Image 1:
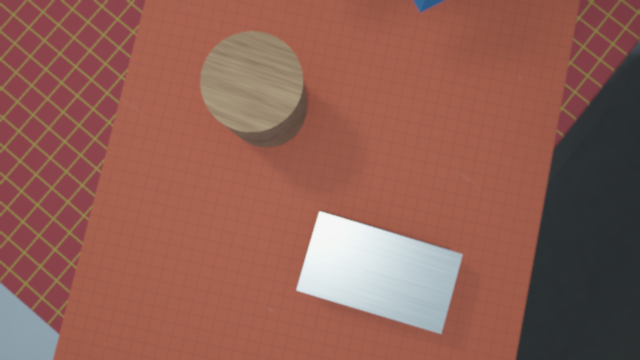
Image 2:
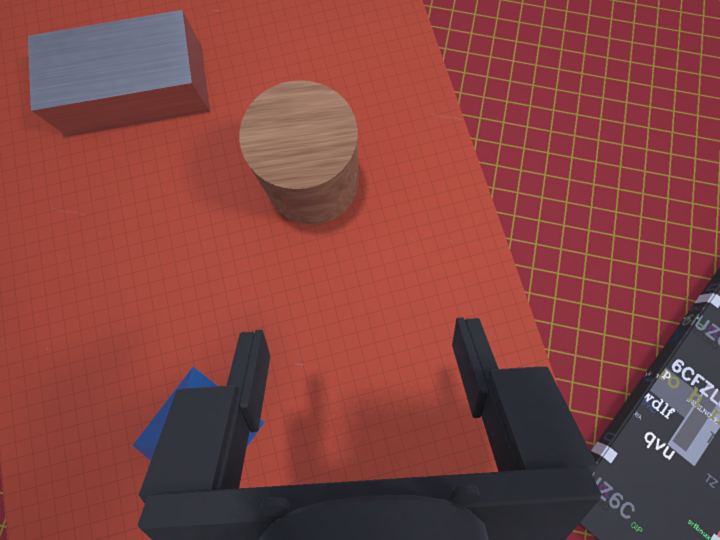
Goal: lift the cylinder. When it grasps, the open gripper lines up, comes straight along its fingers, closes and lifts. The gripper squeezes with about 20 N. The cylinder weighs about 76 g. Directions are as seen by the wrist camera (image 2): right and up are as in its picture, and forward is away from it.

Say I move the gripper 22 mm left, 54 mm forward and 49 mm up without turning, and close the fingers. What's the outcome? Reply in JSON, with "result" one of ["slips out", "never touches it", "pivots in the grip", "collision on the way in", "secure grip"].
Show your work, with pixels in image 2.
Open fingertips: [245, 208] and [374, 201]
Their height above the table: 57 mm
Way in: clear.
Between the pads: nothing. They close 9 mm short of it.
Answer: {"result": "never touches it"}
